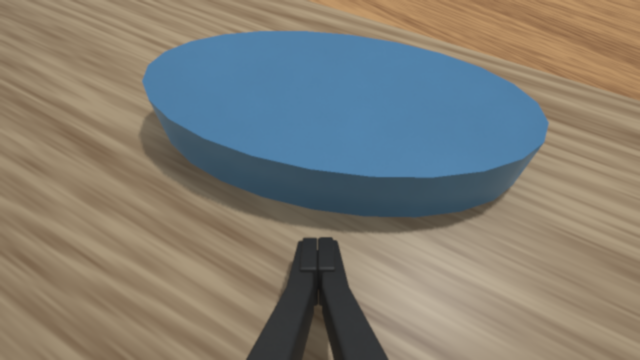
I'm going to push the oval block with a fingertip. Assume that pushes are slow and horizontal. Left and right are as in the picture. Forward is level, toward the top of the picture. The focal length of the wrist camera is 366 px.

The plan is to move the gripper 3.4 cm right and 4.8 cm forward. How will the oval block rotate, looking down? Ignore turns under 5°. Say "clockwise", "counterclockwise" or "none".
counterclockwise
